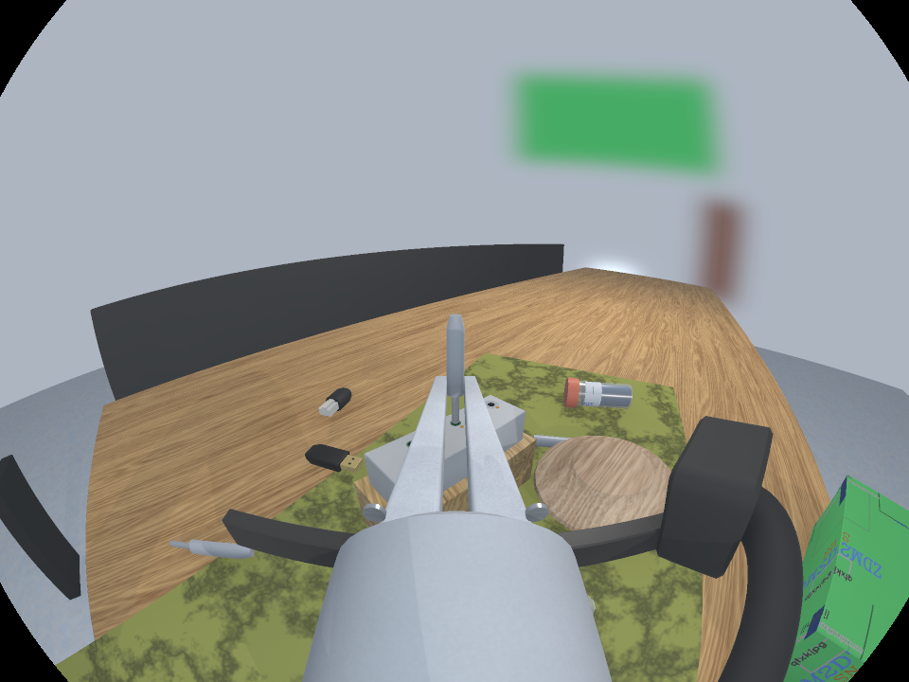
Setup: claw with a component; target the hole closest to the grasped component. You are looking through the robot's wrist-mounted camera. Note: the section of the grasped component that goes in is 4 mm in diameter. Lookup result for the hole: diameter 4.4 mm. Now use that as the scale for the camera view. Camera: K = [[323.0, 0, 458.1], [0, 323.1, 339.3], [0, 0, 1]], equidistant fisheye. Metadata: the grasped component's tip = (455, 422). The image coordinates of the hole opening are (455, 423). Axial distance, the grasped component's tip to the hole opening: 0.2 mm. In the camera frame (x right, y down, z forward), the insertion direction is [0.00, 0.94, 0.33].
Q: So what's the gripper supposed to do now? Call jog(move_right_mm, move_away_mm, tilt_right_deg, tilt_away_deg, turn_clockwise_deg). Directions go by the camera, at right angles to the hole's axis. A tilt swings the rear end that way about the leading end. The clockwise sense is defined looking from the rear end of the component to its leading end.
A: jog(0.1, -0.1, 0, 0, 0)

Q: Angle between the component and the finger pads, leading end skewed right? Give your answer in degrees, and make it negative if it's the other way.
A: 0

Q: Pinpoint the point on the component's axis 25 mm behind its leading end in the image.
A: (455, 381)

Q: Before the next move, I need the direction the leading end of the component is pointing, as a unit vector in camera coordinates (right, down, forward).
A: [0.00, 0.94, 0.33]

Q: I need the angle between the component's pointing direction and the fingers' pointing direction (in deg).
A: 90°

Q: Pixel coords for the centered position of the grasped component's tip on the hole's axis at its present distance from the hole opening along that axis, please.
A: (455, 422)

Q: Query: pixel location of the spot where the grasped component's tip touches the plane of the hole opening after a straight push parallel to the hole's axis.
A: (455, 422)
